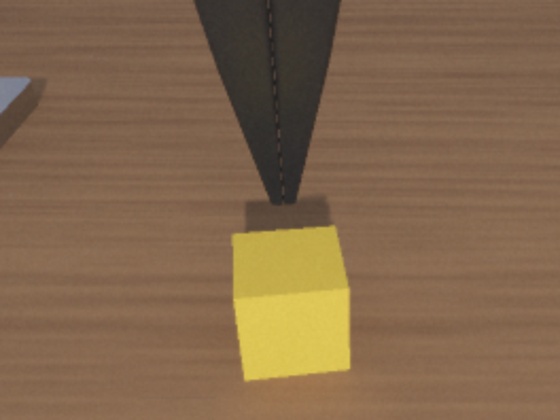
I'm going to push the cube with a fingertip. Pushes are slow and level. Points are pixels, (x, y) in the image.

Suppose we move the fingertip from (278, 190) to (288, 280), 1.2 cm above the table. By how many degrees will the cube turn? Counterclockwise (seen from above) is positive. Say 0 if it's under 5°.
0
